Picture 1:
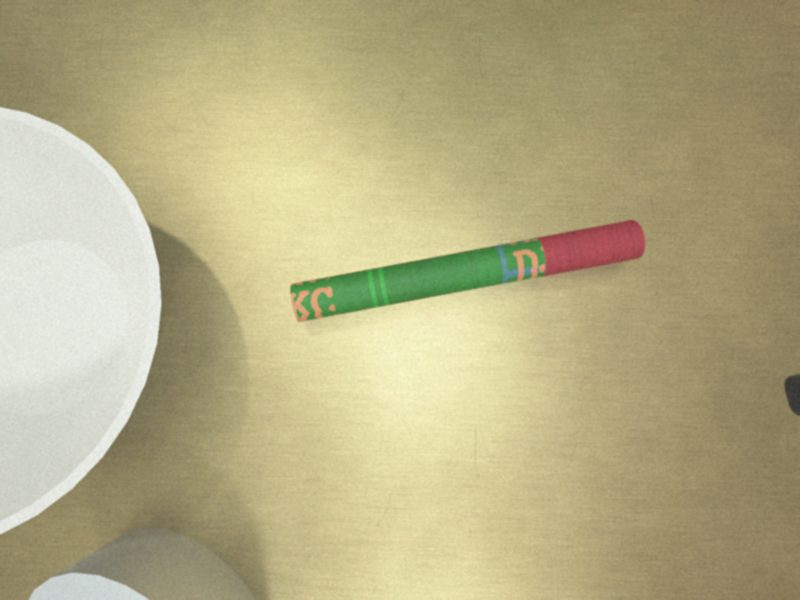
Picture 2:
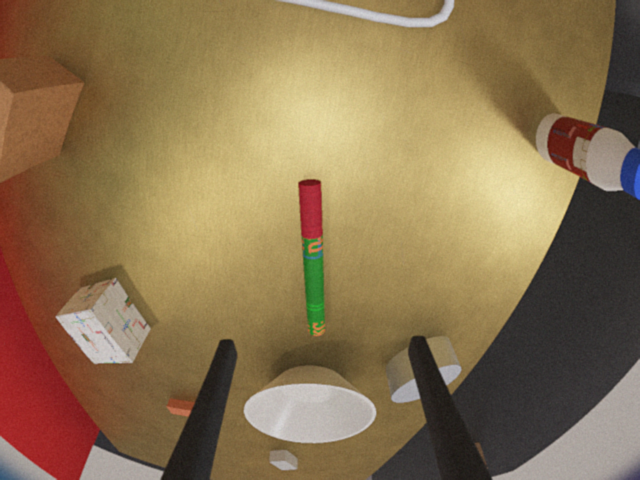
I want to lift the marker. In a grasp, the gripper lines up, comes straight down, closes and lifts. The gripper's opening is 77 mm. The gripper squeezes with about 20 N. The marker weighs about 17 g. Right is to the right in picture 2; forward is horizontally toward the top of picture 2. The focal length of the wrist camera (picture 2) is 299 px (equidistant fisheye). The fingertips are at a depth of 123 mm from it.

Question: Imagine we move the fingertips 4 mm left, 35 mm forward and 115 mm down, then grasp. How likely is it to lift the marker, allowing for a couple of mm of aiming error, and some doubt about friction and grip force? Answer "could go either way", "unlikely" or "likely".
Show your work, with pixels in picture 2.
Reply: Open fingertips: (260, 187) and (368, 184)
Their height above the table: 5 mm
Way in: clear.
The fingers overlap it by 12 mm from their tips.
Width at the pads: 15 mm
Once gripped, the pads press on it head-on.
Weight: about 17 g
Center of mass: (313, 267), 66 mm horizontally from the middle of where it's gripped
The pads can hold that.
Answer: likely
